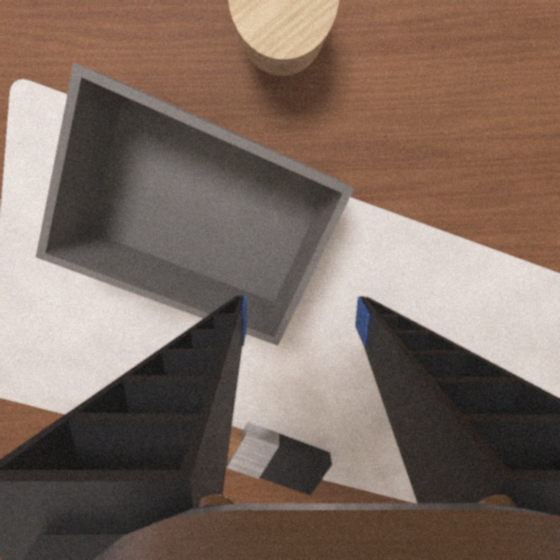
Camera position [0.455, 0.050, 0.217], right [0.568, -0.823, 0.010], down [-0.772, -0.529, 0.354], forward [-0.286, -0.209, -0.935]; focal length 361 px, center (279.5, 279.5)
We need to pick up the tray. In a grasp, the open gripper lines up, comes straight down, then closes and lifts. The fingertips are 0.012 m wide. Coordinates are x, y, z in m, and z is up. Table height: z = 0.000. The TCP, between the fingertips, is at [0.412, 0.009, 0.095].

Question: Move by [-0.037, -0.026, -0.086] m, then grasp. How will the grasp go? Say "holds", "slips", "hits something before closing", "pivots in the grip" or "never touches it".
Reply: hits something before closing

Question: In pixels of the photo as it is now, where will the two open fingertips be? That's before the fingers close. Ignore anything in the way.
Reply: [260, 316] and [323, 317]

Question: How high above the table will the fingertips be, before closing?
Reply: 0.008 m
